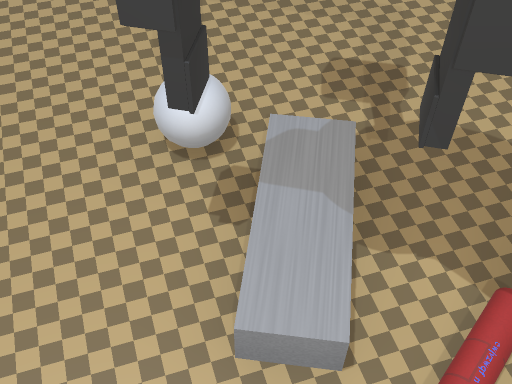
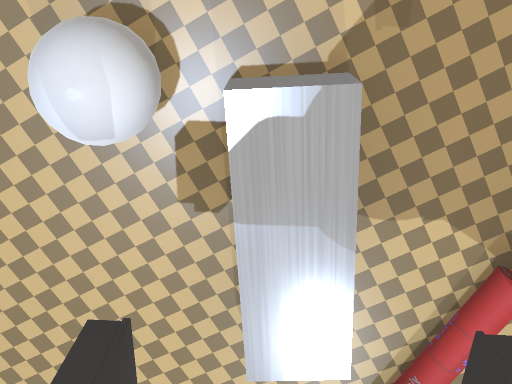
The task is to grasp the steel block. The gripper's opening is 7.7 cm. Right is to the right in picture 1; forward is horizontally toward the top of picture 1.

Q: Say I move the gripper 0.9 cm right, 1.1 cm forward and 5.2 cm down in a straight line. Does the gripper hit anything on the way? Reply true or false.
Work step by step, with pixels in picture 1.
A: Path of the gripper's tip: [307, 110] to [319, 184]
Height above the table: 7.6 cm to 2.4 cm
Nothing is in the way.
Answer: false
